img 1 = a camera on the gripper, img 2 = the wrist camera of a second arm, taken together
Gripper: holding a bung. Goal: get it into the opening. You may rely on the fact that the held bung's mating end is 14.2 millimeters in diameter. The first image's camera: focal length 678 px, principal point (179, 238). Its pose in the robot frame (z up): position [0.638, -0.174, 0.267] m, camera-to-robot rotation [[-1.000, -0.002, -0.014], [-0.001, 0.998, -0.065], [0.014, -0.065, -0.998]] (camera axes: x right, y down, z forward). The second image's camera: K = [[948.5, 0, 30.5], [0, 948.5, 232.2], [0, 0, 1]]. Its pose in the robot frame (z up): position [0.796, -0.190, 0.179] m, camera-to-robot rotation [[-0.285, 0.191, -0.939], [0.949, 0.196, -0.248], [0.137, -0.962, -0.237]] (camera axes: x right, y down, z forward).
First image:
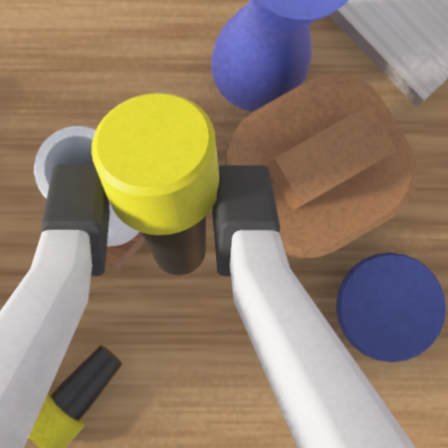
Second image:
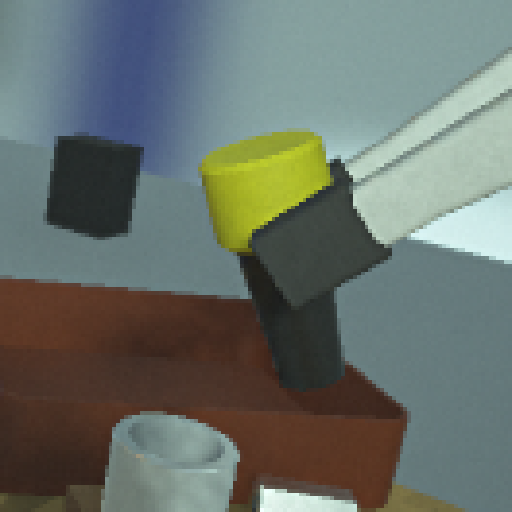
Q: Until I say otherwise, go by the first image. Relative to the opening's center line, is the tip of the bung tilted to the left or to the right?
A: right
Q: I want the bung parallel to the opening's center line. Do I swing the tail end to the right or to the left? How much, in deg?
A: right, 7°
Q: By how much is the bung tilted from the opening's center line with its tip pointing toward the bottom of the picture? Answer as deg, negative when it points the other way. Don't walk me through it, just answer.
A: +23
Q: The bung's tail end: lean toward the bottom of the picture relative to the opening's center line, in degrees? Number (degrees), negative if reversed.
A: -23
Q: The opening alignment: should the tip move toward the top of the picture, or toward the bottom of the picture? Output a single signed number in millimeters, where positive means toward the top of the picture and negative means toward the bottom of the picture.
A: +19
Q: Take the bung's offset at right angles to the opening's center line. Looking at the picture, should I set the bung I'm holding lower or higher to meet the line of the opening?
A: higher
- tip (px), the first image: (179, 251)
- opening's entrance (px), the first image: (77, 168)
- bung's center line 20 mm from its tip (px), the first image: (168, 204)
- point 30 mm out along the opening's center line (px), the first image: (54, 139)
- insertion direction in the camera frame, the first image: [-0.01, 0.07, 1.00]
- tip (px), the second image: (312, 375)
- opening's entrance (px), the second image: (176, 439)
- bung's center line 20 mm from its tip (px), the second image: (286, 266)
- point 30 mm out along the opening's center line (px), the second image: (211, 253)
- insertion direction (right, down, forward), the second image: [-0.14, 0.96, 0.24]
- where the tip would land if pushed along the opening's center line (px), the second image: (303, 414)
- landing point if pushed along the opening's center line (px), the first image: (179, 252)
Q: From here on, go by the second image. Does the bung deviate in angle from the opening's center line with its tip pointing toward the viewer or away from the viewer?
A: away
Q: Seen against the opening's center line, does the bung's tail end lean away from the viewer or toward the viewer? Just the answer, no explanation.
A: toward
